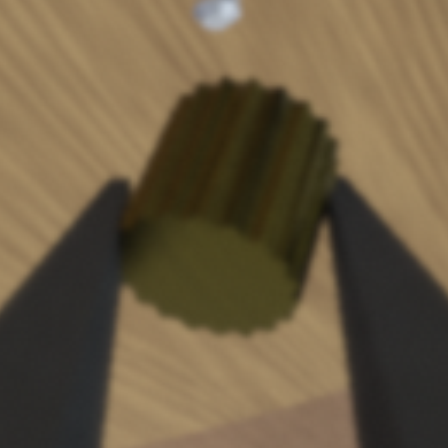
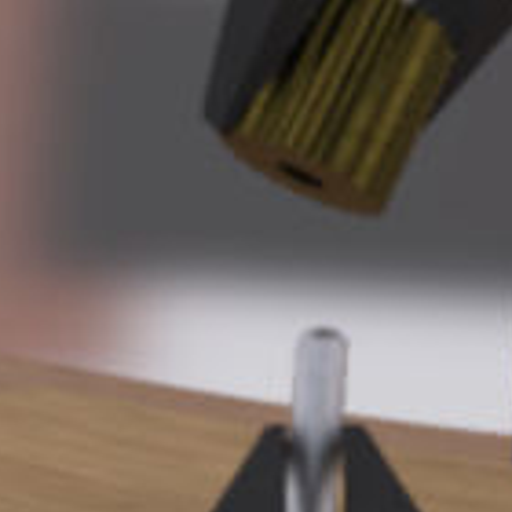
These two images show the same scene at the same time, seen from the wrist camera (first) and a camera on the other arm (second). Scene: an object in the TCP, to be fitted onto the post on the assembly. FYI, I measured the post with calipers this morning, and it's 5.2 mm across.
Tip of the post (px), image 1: [216, 22]
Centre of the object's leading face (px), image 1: [253, 142]
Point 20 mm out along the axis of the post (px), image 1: [217, 183]
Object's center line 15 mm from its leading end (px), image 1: [212, 253]
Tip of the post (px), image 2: [323, 328]
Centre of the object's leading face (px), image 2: [300, 175]
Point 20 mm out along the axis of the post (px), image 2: [336, 132]
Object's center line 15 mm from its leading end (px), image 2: [362, 47]
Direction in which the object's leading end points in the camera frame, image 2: [-0.43, 0.86, -0.28]
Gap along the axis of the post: 14.8 mm
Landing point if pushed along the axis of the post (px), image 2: [289, 324]
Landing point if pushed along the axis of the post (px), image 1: [250, 26]
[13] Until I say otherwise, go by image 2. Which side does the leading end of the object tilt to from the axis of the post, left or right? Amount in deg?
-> Left, 21°
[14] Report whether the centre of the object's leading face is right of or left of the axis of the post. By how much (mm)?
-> Left, 3.3 mm
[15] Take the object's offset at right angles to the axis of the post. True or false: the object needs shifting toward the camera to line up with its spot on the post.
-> False
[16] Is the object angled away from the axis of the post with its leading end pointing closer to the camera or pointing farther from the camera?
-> Closer
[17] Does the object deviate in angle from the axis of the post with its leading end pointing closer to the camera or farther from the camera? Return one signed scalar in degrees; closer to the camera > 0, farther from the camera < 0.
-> 2
